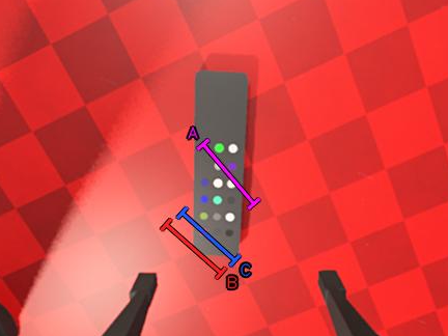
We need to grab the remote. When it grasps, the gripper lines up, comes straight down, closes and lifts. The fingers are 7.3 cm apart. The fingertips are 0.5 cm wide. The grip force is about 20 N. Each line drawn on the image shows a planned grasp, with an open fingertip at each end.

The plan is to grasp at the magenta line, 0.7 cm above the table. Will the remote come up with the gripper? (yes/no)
no
